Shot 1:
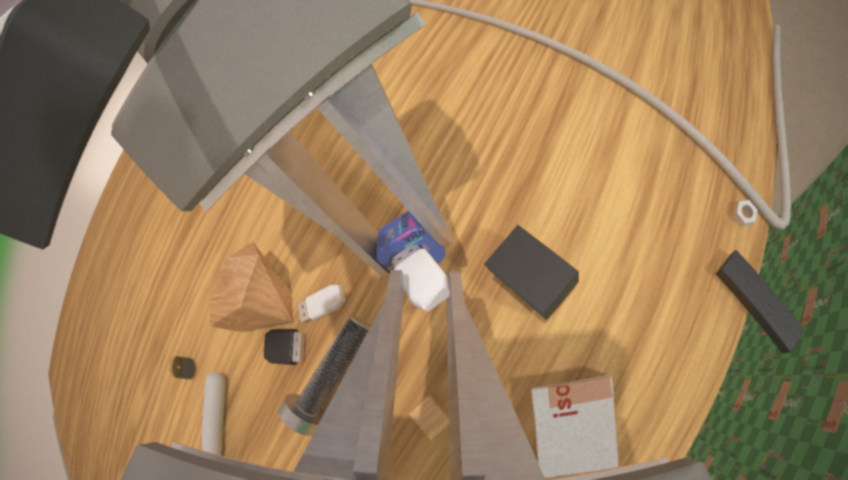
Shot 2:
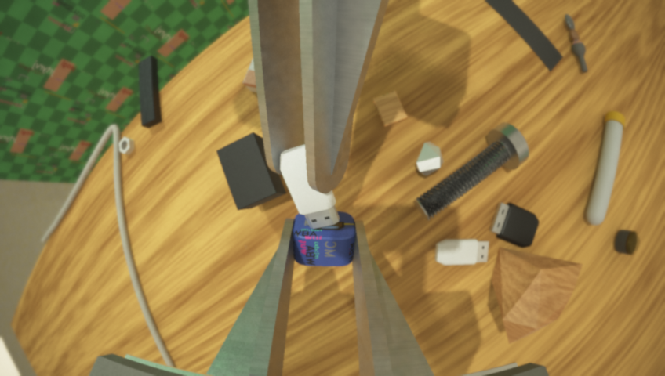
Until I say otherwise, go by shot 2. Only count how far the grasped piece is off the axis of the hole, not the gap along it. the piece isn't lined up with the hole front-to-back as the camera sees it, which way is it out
forward, toward the camera
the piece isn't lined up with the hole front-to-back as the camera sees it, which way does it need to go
back, away from the camera
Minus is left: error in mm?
-1 mm
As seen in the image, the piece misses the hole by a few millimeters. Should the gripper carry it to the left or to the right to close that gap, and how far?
To the right, 1 mm
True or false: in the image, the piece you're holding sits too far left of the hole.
True
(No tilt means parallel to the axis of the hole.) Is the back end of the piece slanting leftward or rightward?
It slants leftward.
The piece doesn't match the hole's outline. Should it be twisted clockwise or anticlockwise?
anticlockwise
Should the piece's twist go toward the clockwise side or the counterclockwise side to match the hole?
counterclockwise
